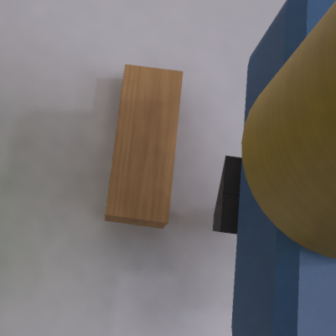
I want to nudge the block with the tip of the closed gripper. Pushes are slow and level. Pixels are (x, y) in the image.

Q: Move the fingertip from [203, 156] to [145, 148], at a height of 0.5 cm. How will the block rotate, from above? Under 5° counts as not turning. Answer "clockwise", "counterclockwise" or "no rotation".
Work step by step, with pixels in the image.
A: In the image, it goes mostly left.
The center of mass is at [143, 145].
The push's line passes through the center of mass.
Pushing left, through the center of mass, slides it with almost no turn.
Answer: no rotation
